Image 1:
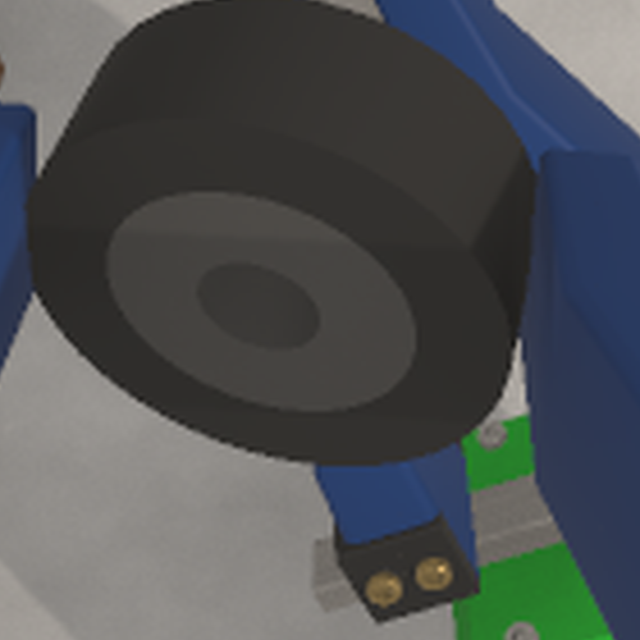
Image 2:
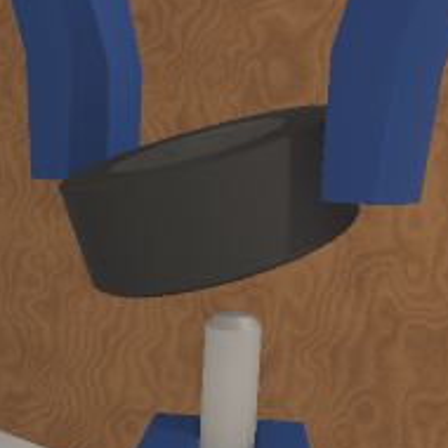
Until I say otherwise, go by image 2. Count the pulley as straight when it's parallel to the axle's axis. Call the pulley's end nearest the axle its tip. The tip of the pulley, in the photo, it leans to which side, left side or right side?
right

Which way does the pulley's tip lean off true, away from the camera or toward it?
Away

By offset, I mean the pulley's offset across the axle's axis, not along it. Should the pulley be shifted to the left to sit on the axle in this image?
No
